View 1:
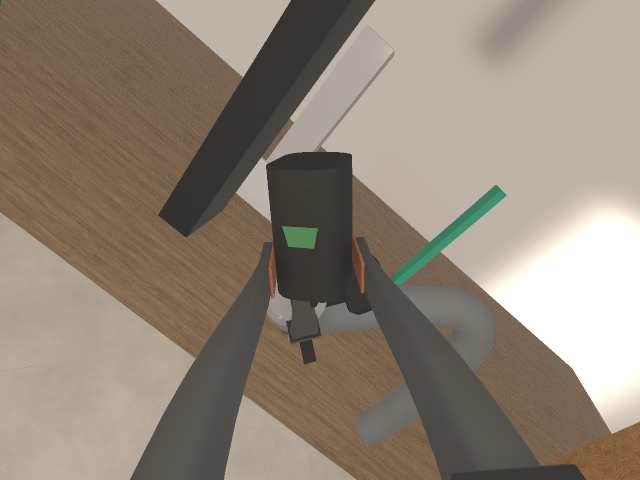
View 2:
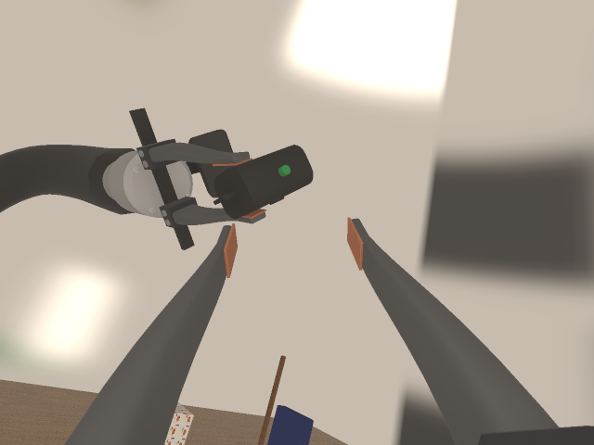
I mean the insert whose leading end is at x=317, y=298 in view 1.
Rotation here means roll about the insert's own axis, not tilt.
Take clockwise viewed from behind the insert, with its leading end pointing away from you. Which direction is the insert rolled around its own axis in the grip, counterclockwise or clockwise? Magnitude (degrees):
clockwise, 18 deg
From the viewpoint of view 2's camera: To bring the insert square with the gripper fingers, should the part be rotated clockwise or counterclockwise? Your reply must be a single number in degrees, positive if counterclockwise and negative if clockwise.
-18
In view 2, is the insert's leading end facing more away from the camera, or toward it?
toward
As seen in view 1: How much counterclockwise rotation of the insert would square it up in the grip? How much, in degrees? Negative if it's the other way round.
18
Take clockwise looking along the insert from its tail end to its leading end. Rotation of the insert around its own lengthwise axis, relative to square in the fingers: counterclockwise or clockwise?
clockwise
